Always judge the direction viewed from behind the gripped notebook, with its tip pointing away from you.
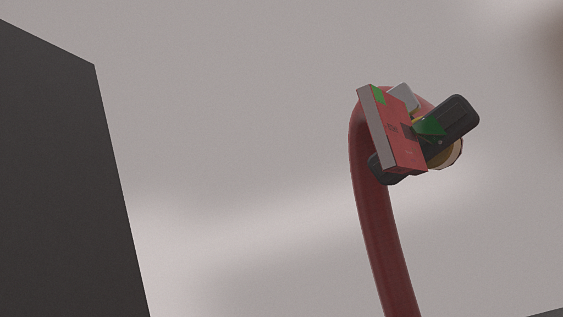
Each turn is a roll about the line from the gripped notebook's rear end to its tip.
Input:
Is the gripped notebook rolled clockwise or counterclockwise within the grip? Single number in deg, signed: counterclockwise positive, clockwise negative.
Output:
17
